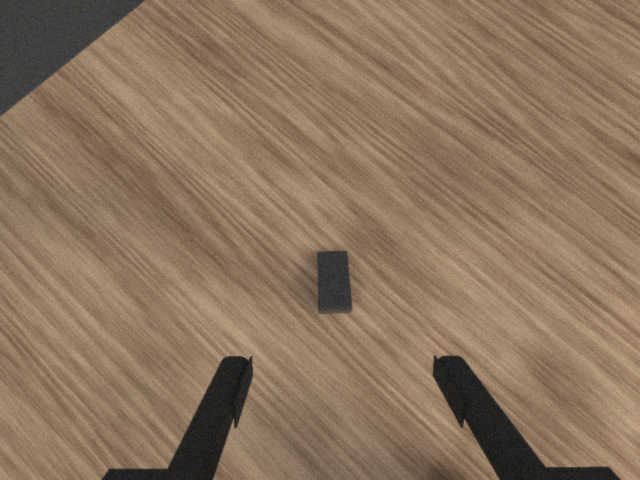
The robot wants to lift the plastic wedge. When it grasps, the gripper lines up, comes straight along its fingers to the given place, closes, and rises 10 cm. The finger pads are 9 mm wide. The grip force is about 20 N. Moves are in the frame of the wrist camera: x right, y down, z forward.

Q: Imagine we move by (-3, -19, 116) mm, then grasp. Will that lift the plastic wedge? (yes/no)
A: yes

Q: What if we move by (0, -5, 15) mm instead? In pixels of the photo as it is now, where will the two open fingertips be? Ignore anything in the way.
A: (258, 344) and (423, 344)
